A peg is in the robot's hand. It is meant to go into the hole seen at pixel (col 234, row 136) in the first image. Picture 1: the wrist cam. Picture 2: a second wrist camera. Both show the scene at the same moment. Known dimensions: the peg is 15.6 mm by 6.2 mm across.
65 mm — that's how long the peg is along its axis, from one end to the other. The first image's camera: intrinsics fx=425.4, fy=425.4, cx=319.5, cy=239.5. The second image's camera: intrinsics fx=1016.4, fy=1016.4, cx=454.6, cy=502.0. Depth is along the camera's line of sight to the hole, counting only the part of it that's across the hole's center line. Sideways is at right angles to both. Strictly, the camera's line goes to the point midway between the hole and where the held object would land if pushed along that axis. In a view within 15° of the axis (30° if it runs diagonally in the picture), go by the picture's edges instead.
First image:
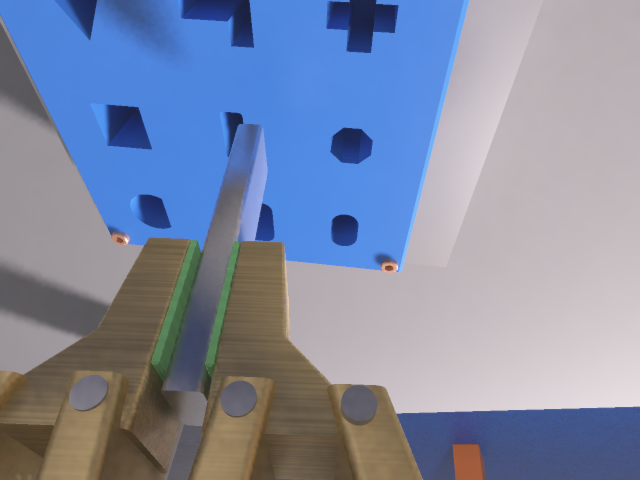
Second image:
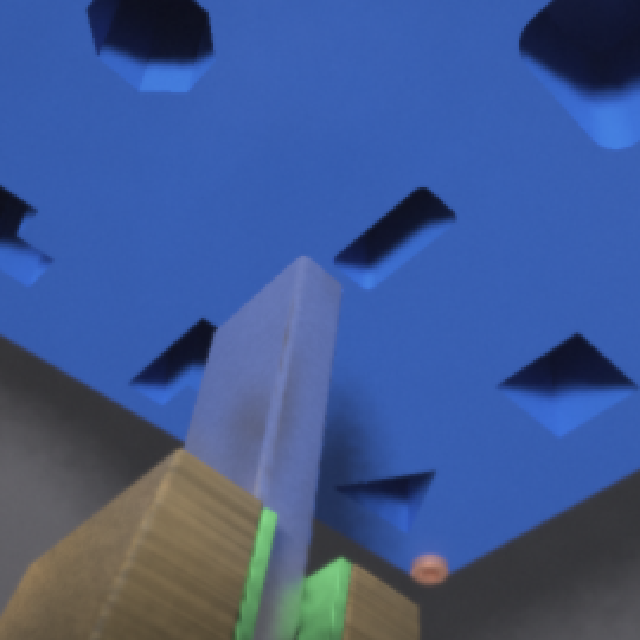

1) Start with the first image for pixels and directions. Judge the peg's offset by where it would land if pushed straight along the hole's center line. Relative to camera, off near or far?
Near

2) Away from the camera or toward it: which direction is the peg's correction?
Away from the camera.

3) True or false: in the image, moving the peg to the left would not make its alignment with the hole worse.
True

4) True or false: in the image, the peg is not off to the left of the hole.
True

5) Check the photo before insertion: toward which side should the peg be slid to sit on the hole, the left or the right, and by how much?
The left, 6.1 mm

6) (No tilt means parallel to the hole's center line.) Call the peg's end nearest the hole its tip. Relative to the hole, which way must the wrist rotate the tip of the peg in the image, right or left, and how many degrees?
Right, 5 degrees

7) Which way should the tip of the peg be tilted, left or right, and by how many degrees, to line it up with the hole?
Right, 5 degrees
